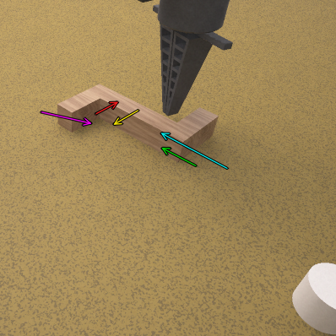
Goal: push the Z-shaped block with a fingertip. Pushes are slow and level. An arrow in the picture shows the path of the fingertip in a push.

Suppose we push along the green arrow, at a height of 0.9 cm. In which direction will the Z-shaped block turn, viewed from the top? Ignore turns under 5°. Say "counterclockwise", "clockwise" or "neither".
neither
